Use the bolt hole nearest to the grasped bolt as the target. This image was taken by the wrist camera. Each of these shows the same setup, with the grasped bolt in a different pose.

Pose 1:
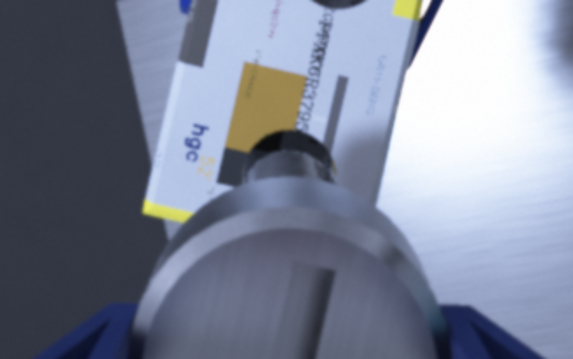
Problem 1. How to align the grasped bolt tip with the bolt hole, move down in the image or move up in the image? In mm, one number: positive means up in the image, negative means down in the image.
0

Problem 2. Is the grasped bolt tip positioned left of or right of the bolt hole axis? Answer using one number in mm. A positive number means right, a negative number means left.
0
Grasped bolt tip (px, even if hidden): [288, 199]

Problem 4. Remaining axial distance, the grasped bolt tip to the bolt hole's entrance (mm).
Can't tell exactly from nearly end-on: about 18 to 43 mm. A look from the side would settle it.

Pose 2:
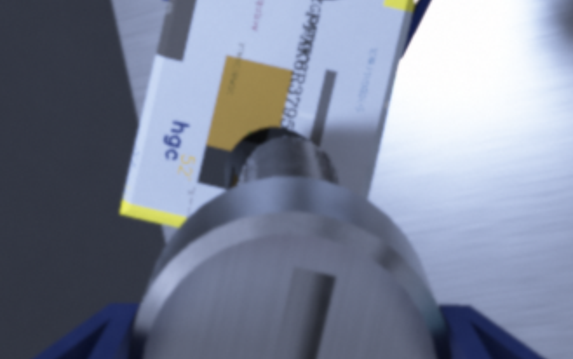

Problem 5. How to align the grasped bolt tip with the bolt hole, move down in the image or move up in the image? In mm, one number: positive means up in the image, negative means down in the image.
-1

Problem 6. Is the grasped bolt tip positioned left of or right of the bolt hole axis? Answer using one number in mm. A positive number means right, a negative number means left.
+3
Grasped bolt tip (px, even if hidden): [288, 184]

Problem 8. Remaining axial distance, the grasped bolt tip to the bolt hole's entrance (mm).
Can't tell exactly from nearly end-on: about 6 to 30 mm. A look from the side would settle it.

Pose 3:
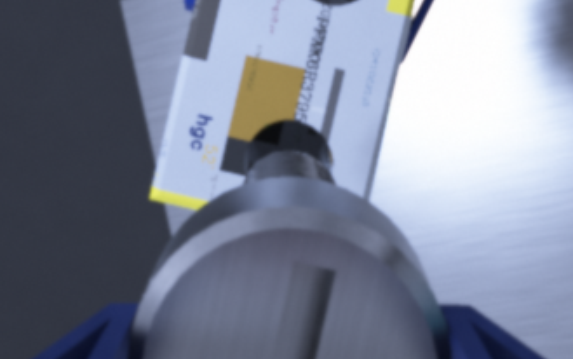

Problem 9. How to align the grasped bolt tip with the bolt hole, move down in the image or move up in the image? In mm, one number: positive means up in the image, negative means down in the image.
0

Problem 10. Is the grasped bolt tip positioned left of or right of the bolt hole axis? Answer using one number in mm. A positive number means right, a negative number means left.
0
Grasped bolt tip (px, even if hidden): [288, 199]

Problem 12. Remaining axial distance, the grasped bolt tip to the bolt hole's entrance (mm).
Can't tell exactly from nearly end-on: about 31 to 57 mm. A look from the side would settle it.
